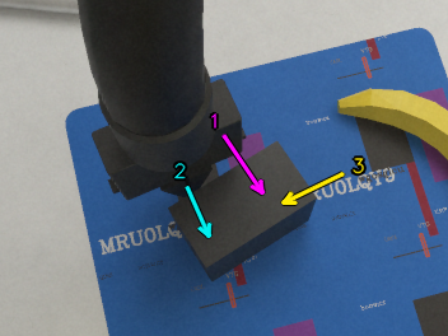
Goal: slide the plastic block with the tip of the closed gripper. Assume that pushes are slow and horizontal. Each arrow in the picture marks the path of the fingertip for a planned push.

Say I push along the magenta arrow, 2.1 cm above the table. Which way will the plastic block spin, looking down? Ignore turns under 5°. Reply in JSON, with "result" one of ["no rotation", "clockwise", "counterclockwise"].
{"result": "clockwise"}

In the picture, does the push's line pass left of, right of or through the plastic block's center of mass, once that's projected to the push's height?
Right of it

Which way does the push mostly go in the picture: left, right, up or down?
down

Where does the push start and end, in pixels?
From [224, 136] to [262, 192]
